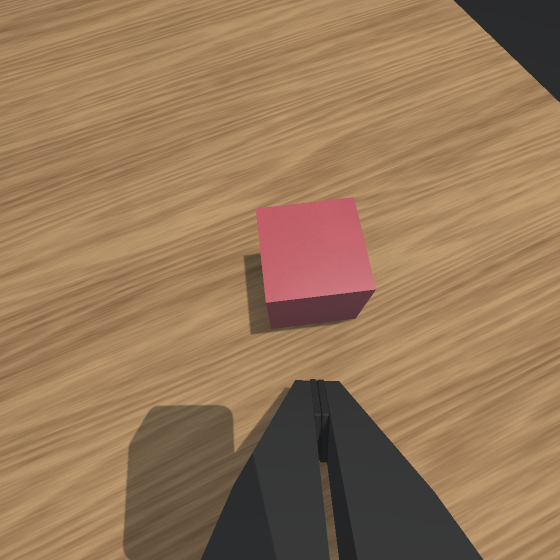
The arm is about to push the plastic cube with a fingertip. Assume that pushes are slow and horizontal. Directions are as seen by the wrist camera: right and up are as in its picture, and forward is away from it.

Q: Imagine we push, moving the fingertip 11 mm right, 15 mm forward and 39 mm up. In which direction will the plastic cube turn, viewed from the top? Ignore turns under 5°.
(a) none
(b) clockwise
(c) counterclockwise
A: c
